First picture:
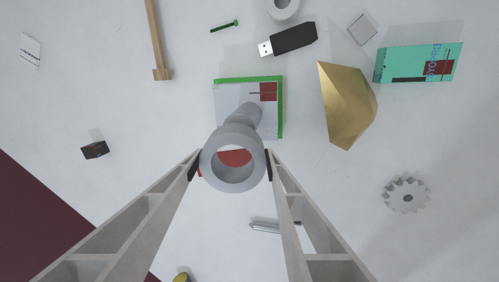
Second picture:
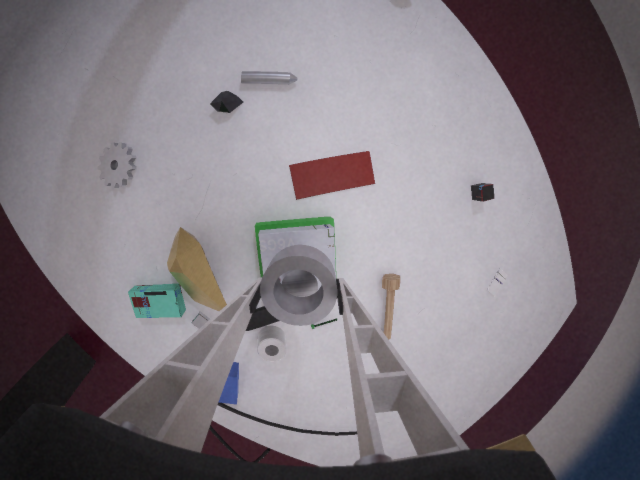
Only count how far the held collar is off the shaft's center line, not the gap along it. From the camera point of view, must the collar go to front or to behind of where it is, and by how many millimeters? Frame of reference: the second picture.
To behind, 10.6 mm
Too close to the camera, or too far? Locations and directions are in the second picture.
Too close.
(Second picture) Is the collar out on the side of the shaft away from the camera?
No
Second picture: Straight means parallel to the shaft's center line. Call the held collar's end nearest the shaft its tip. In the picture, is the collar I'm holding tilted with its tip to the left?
No
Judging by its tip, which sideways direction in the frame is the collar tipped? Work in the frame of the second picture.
Right
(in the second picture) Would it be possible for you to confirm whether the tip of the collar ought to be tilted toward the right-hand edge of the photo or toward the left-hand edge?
It ought to be tilted toward the left-hand edge.
